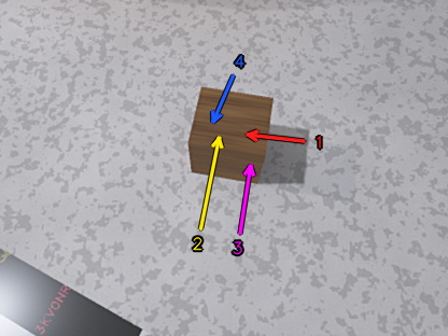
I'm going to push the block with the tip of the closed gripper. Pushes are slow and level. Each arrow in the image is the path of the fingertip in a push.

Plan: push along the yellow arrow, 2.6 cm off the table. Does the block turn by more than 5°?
Yes.
